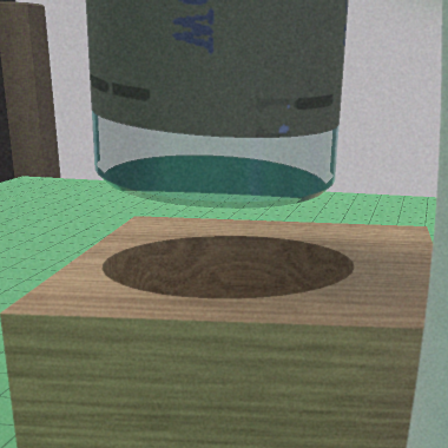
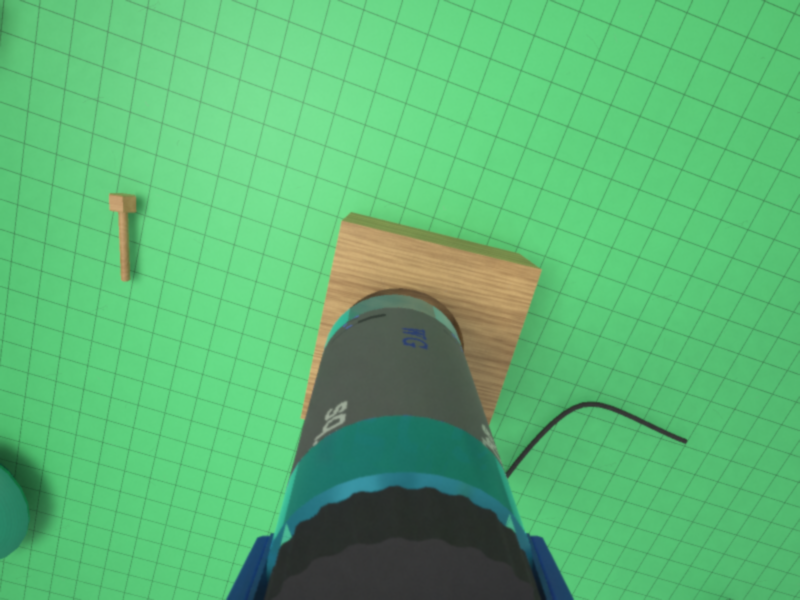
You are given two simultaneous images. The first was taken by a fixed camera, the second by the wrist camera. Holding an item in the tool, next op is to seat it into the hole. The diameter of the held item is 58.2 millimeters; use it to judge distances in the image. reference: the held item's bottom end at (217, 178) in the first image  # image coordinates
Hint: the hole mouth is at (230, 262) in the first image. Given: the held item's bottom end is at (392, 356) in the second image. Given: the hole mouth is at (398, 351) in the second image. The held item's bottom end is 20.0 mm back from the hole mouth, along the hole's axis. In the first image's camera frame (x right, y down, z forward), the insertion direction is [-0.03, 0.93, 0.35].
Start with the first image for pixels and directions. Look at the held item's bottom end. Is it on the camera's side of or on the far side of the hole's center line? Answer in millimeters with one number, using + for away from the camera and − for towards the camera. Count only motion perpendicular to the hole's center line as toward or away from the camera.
+5.8
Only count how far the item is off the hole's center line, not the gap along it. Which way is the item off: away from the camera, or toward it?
away
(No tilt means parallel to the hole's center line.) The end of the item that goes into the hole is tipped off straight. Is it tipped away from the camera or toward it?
away
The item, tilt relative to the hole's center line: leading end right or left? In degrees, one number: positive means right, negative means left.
-2
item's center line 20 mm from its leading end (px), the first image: (218, 95)
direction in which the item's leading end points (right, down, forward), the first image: [-0.08, 0.90, 0.42]
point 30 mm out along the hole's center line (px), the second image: (398, 379)
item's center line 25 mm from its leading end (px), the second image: (393, 388)
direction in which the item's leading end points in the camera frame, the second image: [-0.03, -0.36, 0.93]
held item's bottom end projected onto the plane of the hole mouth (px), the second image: (393, 339)
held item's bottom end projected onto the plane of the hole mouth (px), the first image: (219, 257)
